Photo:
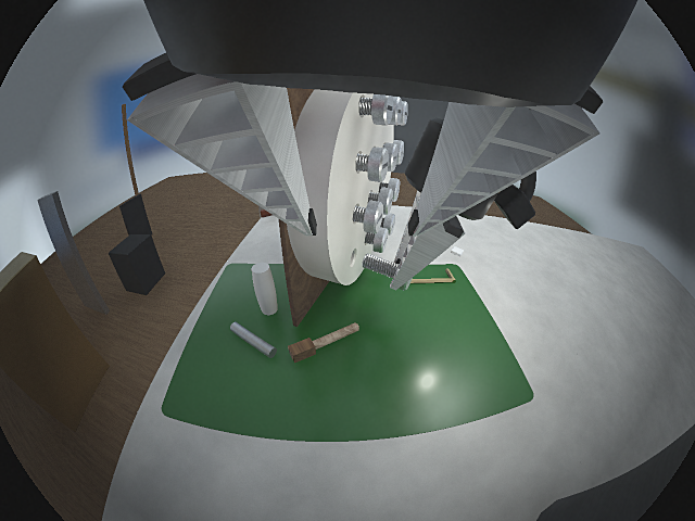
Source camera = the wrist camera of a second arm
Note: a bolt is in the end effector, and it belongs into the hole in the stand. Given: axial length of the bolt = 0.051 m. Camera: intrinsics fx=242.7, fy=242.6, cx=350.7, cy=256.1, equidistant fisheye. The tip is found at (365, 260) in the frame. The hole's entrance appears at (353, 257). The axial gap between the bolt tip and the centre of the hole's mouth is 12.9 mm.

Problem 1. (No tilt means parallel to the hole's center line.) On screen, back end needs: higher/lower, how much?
Higher, 6.2°

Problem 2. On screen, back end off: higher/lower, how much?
Lower, 6.2°

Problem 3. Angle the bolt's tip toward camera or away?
toward

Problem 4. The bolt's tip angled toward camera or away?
away

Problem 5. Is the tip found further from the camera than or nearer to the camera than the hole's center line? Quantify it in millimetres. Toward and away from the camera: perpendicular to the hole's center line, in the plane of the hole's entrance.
Can't tell exactly from this view: somewhere between 10 mm nearer and 10 mm further. A closer look or another angle would help.

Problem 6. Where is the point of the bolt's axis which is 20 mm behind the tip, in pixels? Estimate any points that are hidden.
(382, 266)

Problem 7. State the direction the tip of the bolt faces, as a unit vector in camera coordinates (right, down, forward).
[-0.87, -0.31, 0.39]

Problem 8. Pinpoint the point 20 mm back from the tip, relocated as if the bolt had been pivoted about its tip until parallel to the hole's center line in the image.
(383, 264)

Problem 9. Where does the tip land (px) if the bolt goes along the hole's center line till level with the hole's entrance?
(353, 257)
